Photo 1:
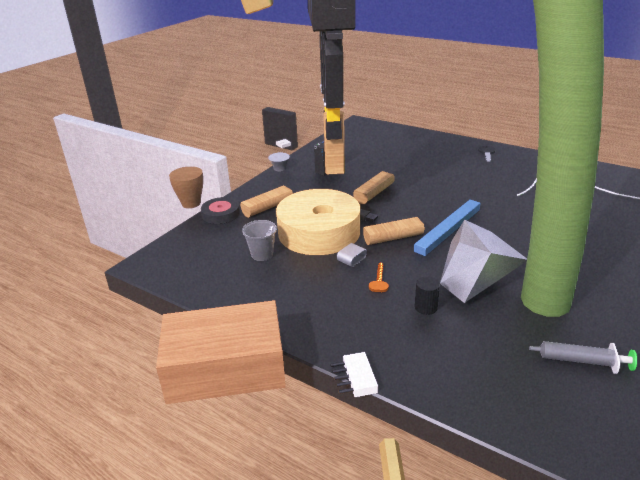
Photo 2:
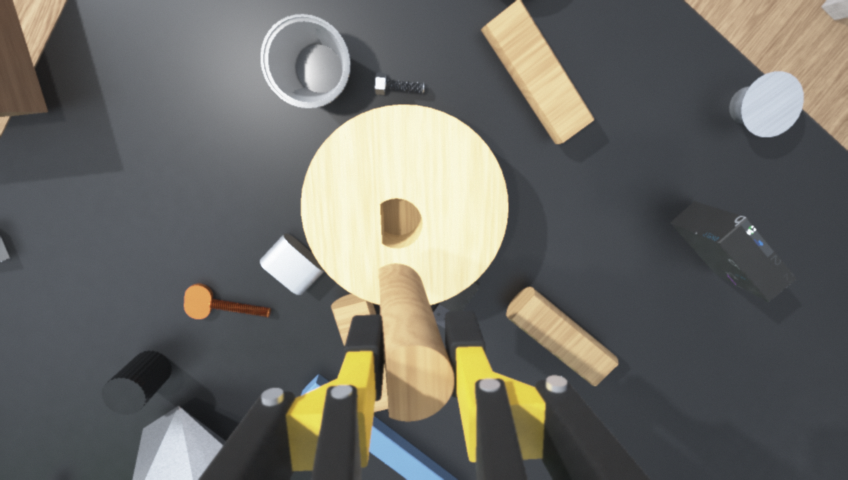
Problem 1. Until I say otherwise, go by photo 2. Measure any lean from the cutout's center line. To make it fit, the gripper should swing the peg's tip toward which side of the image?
Right

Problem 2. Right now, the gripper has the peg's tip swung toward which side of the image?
Left

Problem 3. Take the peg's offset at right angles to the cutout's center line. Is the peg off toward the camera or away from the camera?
away from the camera

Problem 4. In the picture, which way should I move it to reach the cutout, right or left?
left

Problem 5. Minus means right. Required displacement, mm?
2 mm
